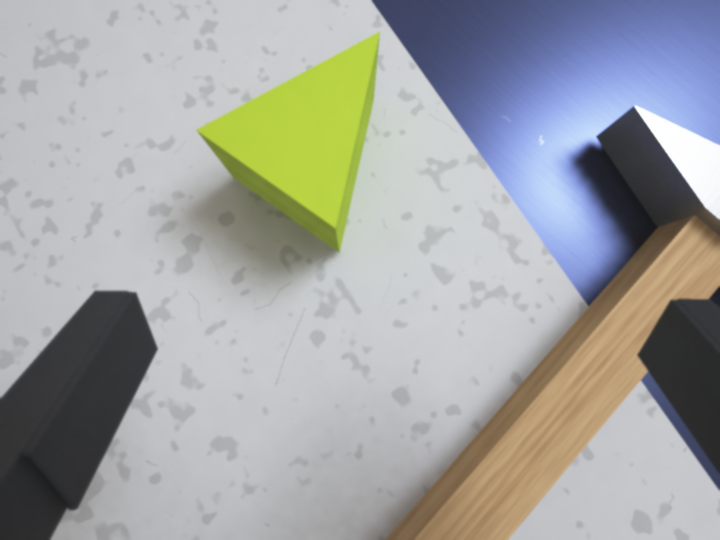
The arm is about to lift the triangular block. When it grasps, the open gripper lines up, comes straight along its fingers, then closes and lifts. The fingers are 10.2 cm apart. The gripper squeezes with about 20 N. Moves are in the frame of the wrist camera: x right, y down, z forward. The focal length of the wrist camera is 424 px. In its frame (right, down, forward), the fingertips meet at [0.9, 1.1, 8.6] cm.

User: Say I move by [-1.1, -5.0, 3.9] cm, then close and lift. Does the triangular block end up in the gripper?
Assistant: No.
